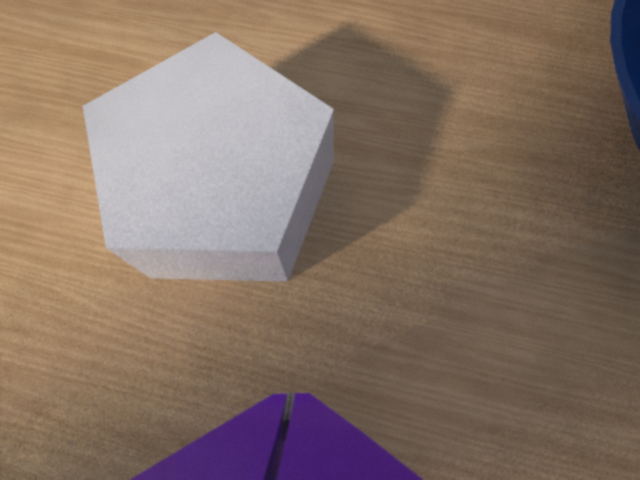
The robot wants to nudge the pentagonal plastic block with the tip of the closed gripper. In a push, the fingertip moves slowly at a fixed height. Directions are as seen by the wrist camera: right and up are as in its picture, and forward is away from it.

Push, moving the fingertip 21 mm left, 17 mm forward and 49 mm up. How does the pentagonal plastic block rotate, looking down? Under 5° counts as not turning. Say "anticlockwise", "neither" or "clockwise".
neither

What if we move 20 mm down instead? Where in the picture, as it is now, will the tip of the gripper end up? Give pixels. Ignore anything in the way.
(291, 467)

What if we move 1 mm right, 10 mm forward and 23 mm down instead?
(296, 463)

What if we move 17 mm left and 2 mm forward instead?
(236, 400)

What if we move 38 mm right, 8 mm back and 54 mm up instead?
(423, 221)

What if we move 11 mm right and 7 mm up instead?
(326, 380)
